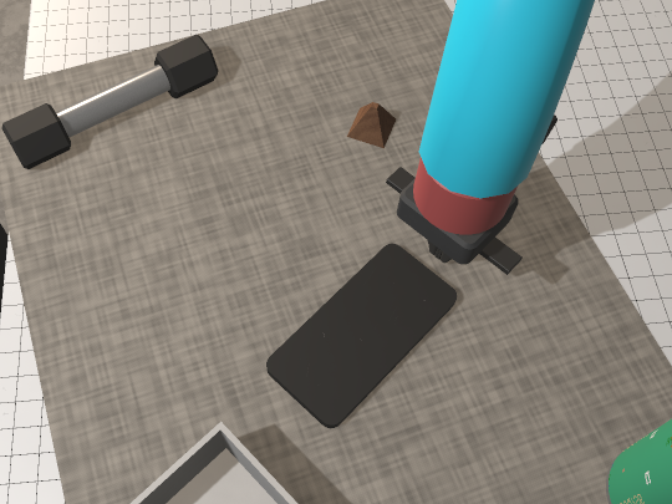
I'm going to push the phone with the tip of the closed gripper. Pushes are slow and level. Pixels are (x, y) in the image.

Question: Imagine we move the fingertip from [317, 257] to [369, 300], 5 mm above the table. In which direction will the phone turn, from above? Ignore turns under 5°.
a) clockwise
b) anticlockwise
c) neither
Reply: a
